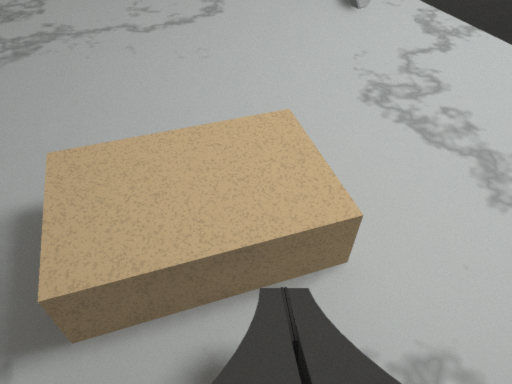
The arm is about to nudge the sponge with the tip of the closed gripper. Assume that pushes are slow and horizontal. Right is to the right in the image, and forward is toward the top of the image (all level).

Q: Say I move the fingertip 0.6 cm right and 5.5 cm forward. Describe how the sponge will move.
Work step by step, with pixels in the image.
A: The push goes from (283, 299) to (291, 176).
In the image, it goes mostly up.
The center of mass is at (197, 207). Projected to the push's height, it's at (195, 191).
The push's line passes right of the center of mass.
Pushing up, right of the center of mass, turns it counterclockwise.
Answer: It slides, and turns counterclockwise by about 30° (seen from above).

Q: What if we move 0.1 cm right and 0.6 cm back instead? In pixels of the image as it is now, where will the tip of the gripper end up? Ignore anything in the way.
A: (287, 320)

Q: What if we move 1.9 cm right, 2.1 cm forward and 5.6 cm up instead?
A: (371, 108)

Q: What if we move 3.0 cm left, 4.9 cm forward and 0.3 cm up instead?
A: (200, 181)
